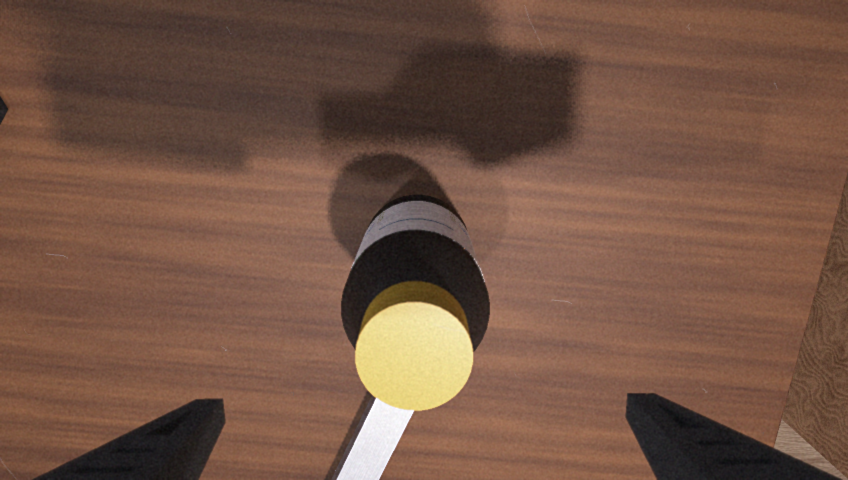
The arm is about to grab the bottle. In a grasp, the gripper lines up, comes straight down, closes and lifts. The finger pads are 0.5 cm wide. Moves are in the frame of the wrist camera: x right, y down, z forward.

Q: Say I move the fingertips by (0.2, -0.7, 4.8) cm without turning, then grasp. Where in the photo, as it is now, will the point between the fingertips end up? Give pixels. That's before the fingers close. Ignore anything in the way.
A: (431, 331)

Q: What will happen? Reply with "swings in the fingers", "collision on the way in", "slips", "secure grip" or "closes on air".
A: secure grip

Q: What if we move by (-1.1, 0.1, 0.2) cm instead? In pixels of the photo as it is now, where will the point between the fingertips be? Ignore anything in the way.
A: (368, 411)

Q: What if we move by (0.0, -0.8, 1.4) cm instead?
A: (425, 351)

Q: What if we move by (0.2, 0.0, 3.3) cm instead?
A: (434, 368)

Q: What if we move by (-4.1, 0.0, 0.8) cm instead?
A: (220, 395)
